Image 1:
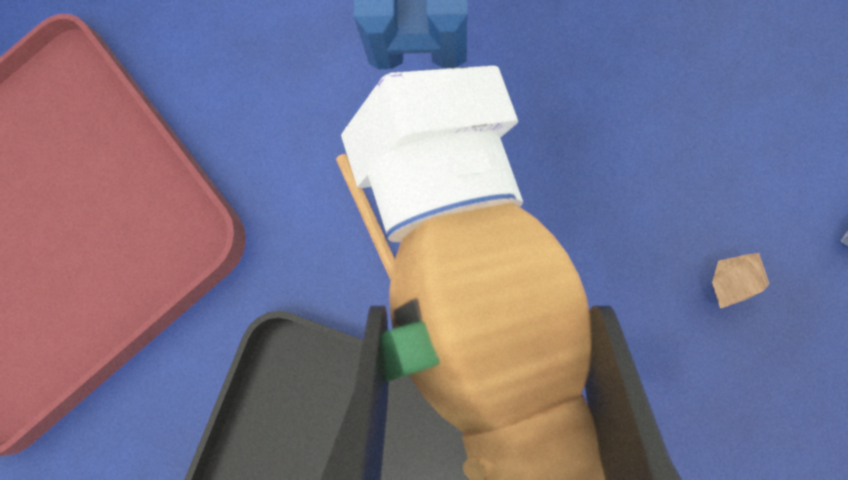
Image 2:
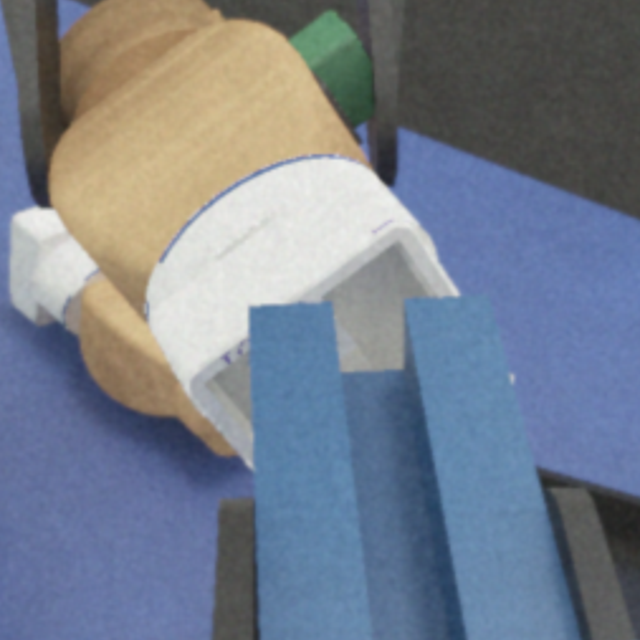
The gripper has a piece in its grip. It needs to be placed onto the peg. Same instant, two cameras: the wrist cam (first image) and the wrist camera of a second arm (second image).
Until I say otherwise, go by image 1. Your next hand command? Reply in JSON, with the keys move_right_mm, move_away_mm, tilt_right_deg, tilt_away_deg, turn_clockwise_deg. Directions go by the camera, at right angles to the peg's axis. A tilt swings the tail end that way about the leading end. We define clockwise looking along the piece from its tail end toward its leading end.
{"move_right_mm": -0.6, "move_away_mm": -4.9, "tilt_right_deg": -18, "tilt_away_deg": 2, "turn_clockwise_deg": -30}
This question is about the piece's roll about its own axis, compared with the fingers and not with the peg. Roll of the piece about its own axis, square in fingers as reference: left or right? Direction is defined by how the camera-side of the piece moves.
Right
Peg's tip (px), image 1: (414, 51)
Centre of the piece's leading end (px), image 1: (417, 101)
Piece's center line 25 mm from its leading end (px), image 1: (460, 231)
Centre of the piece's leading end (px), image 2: (356, 385)
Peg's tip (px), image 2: (366, 385)
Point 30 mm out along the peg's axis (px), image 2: (341, 208)
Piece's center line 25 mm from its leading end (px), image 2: (259, 248)
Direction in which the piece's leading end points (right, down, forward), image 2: [0.33, 0.51, -0.79]
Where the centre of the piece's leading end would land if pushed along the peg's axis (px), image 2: (363, 435)
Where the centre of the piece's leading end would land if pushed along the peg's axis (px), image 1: (417, 63)
